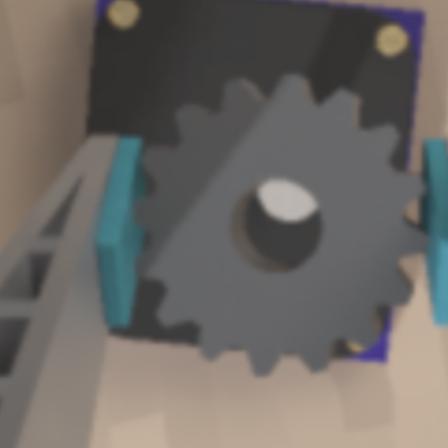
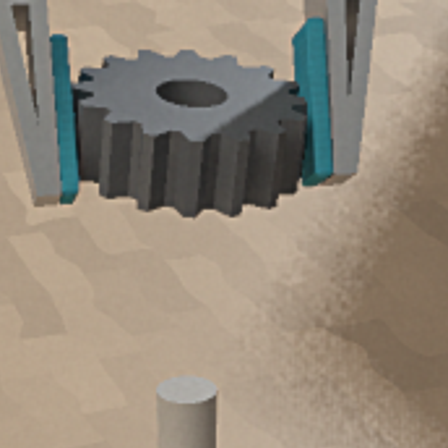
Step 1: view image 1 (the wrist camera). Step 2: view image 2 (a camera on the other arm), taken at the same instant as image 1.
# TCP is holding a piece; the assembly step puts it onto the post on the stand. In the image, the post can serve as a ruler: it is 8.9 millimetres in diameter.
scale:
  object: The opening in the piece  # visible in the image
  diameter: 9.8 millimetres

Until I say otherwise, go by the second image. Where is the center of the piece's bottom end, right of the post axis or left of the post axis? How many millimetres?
left, 0.1 mm
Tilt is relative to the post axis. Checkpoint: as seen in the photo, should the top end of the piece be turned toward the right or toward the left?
left
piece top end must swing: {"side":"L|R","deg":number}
{"side":"L","deg":6}
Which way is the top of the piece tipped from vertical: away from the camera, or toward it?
toward
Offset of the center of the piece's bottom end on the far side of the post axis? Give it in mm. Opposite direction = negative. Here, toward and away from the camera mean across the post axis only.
0.8
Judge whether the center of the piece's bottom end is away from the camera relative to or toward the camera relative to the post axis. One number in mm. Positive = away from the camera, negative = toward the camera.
0.8
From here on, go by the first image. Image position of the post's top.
(290, 188)
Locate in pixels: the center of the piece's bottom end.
(286, 221)
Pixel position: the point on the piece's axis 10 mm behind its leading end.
(276, 226)
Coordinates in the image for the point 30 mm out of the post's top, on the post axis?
(287, 211)
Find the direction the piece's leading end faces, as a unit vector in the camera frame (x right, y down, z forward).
[0.10, -0.06, 0.99]
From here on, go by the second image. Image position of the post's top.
(186, 389)
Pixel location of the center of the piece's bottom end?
(184, 167)
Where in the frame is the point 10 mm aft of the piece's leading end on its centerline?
(191, 95)
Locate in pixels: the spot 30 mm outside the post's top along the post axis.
(185, 189)
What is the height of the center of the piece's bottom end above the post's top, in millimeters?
32.7 mm
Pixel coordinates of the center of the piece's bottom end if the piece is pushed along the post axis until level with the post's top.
(186, 387)
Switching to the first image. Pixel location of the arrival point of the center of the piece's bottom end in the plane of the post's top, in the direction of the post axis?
(290, 194)
